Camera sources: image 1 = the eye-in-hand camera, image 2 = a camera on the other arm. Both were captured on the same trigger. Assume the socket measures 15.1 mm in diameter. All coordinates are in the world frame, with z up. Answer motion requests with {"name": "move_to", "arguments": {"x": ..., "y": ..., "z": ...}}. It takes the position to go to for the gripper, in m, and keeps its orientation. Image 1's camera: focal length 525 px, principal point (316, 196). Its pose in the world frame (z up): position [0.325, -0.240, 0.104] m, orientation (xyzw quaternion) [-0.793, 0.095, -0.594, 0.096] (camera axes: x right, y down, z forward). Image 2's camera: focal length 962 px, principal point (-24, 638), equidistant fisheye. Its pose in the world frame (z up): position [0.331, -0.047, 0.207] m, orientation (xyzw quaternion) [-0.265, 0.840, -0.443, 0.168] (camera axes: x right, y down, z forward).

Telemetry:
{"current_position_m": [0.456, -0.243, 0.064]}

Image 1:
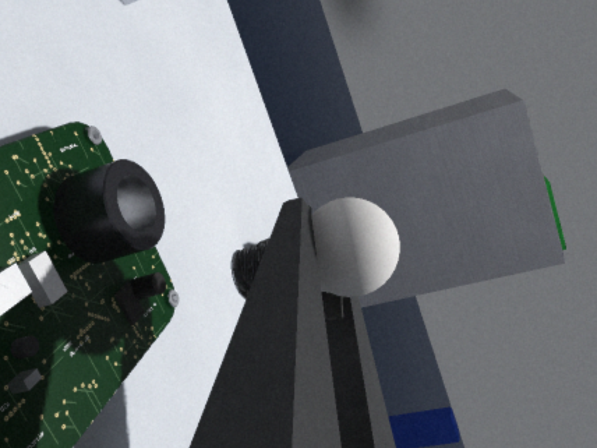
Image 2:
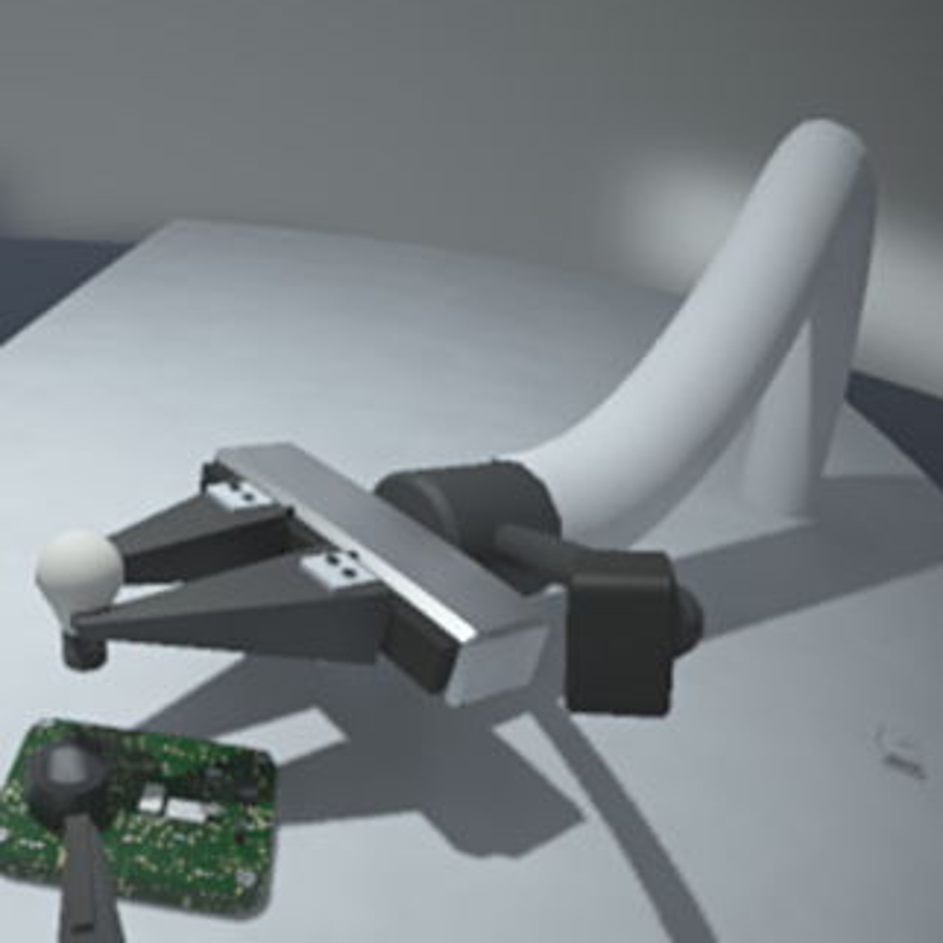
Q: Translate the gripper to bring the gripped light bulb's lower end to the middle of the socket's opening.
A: {"name": "move_to", "arguments": {"x": 0.446, "y": -0.218, "z": 0.046}}

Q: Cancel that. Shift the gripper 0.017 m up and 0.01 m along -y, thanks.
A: {"name": "move_to", "arguments": {"x": 0.456, "y": -0.253, "z": 0.081}}
